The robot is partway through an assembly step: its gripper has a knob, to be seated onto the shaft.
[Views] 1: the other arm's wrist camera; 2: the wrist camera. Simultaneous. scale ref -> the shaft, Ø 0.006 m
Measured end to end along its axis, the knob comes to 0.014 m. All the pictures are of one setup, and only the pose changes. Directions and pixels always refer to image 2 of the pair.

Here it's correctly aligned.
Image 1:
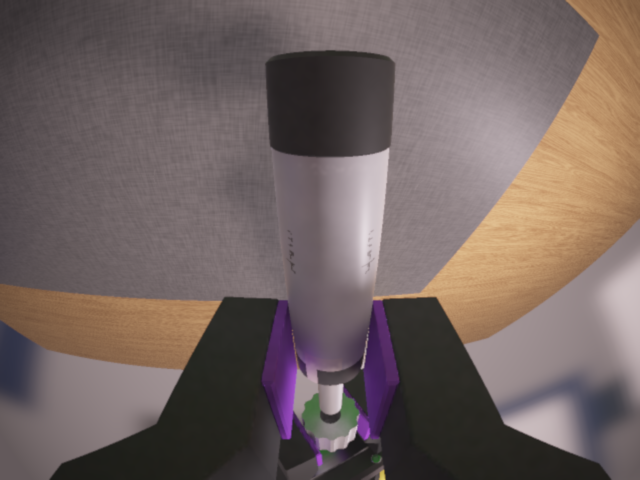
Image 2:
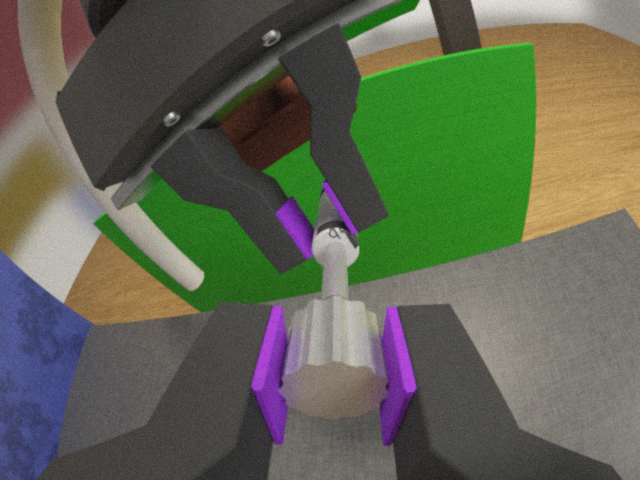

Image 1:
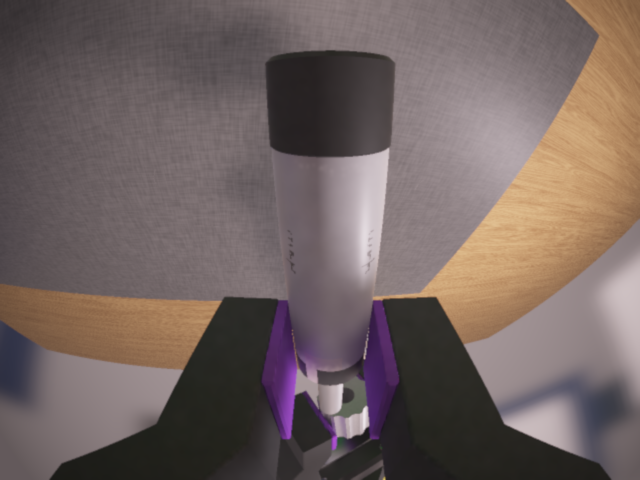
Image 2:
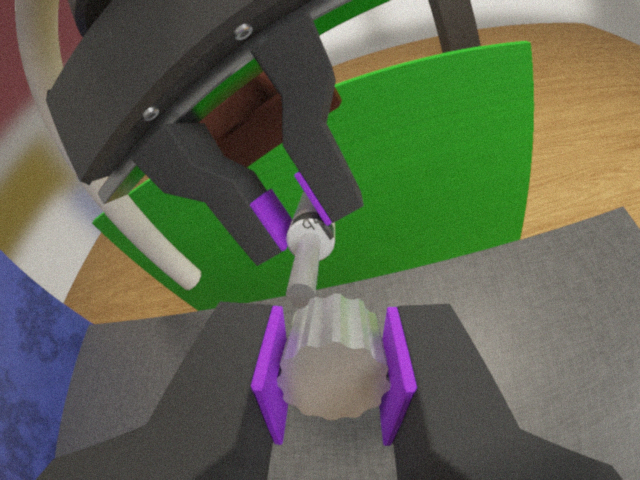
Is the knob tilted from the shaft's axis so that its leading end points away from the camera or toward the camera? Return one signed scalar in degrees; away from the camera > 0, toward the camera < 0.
10.3

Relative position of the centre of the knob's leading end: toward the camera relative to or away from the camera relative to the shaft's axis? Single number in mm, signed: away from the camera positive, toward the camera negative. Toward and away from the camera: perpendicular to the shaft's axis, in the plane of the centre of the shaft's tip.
2.6

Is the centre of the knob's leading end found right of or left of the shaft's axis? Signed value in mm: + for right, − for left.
7.5

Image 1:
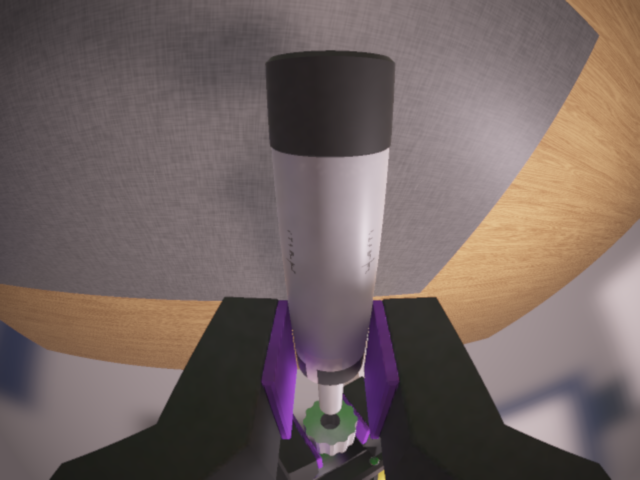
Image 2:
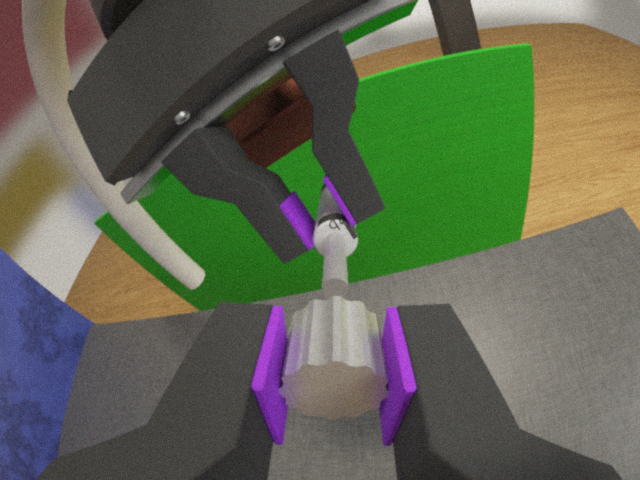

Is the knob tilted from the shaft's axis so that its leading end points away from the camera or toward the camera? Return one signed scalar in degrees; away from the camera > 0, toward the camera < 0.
0.0

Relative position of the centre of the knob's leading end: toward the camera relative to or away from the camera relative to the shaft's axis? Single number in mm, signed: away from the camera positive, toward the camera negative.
0.1

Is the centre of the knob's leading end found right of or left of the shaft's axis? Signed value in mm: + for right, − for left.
0.0

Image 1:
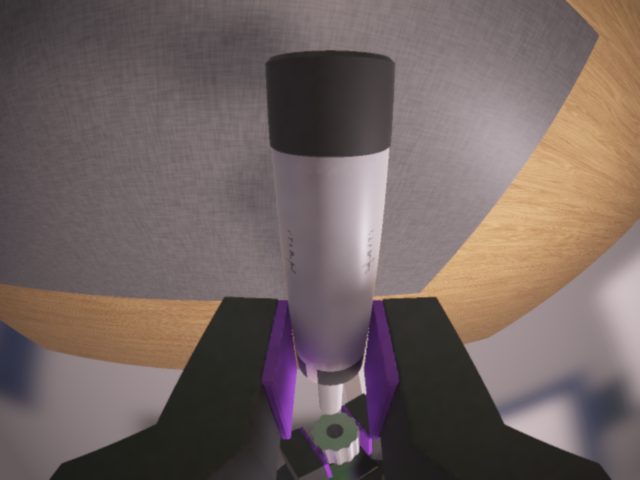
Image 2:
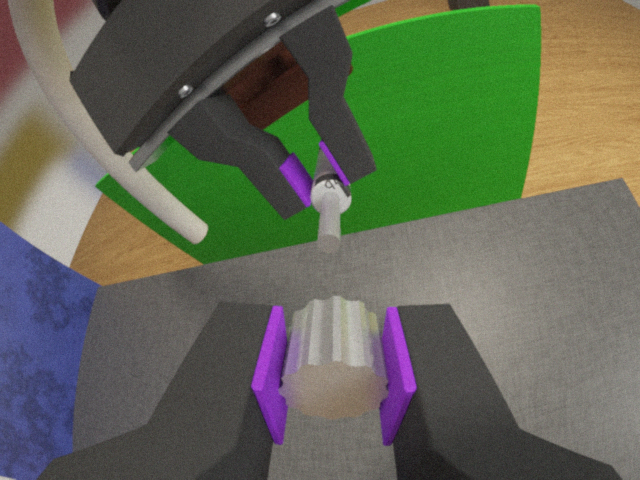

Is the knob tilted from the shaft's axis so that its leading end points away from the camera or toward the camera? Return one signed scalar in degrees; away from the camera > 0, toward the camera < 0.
10.3

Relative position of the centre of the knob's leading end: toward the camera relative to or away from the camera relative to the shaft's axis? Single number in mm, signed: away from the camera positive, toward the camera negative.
-0.1

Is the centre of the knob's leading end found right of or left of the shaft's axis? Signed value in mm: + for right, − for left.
1.8

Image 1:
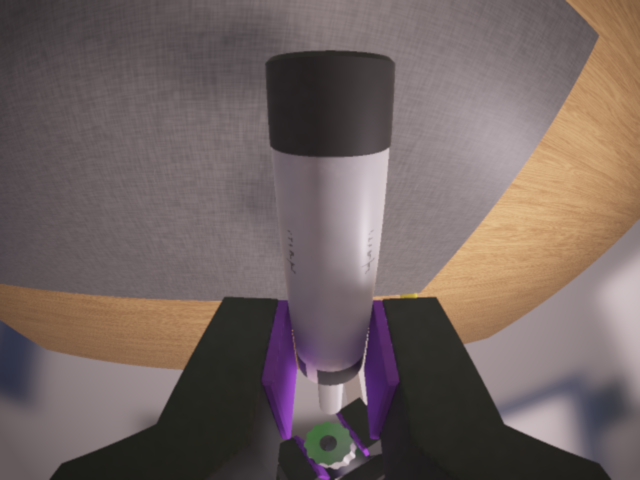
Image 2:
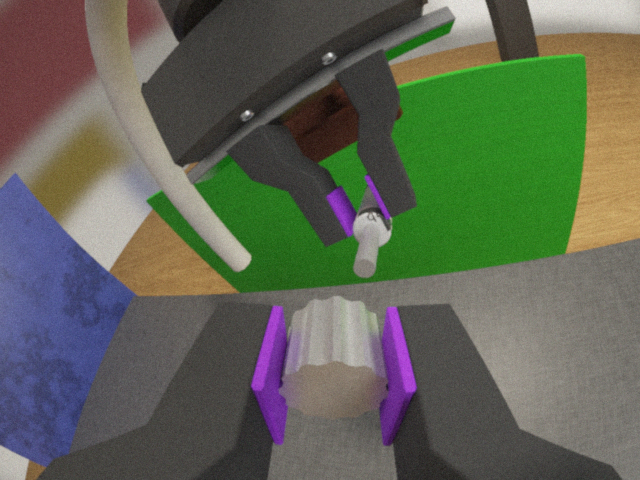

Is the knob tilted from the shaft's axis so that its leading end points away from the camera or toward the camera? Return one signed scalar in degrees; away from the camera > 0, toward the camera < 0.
2.3

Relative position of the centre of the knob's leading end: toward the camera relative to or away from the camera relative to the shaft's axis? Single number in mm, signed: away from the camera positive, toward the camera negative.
-2.4

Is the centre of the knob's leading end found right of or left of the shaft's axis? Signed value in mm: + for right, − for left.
-3.0
